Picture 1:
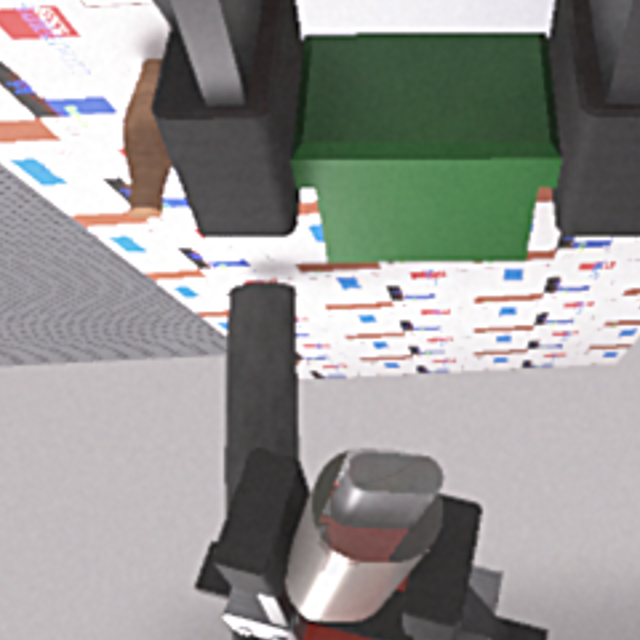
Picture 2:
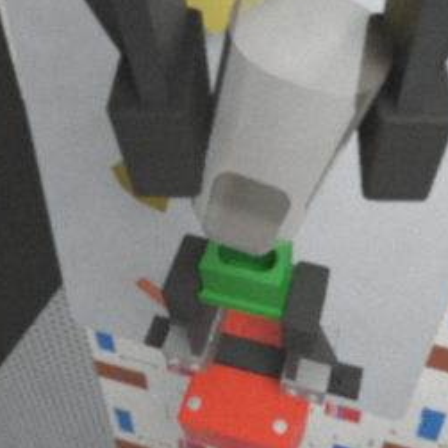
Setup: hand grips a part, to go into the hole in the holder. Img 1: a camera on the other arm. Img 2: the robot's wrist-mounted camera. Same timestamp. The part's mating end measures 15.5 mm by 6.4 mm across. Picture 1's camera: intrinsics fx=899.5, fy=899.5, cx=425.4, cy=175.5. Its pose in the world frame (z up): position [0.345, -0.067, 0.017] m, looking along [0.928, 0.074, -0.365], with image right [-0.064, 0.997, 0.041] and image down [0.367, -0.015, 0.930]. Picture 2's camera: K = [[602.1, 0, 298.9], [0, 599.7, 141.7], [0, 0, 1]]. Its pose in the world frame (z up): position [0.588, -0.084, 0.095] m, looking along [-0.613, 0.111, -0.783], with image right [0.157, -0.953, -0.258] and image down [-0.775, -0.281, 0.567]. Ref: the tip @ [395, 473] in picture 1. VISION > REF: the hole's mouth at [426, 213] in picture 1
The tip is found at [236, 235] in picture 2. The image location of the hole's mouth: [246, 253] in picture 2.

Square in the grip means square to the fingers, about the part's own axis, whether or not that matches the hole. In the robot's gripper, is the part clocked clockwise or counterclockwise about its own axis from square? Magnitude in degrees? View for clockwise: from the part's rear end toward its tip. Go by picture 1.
15° clockwise

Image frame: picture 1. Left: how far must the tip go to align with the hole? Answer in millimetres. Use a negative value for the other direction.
-5.7

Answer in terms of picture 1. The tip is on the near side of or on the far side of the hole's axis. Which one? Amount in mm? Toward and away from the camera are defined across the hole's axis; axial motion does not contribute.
17.9 mm to the near side

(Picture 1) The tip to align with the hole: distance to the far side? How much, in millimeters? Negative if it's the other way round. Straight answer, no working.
17.9

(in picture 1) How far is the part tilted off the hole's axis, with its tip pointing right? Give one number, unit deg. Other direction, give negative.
13

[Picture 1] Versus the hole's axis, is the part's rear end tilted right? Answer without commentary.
No

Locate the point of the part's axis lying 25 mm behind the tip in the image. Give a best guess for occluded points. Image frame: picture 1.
[368, 519]

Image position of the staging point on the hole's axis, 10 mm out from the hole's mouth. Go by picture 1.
[426, 255]

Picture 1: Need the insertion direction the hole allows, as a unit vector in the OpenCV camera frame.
[0.00, -0.60, -0.80]

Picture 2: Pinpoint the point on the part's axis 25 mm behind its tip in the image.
[258, 177]

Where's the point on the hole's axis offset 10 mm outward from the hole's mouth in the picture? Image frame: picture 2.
[245, 236]

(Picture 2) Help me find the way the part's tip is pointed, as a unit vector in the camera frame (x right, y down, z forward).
[-0.24, 0.55, 0.80]

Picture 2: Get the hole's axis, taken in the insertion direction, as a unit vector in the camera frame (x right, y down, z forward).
[-0.03, 0.61, 0.79]

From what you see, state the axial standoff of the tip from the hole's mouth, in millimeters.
44.4

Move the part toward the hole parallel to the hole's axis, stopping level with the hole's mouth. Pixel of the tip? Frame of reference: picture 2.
[244, 315]

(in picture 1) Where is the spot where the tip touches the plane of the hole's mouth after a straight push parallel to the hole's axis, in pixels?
[384, 344]

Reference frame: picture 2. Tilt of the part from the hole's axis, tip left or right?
Left

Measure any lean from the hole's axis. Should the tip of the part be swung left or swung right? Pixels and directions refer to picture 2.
It should be swung right.
